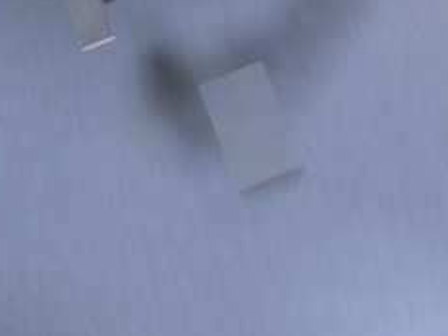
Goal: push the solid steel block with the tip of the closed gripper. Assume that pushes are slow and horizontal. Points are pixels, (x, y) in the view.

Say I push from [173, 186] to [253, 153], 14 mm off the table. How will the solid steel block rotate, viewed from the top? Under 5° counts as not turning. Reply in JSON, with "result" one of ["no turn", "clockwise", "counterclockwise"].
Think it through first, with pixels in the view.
In the view, it goes mostly right.
The center of mass is at [252, 129].
The push's line passes below the center of mass.
Pushing right, below the center of mass, turns it counterclockwise.
Answer: {"result": "counterclockwise"}
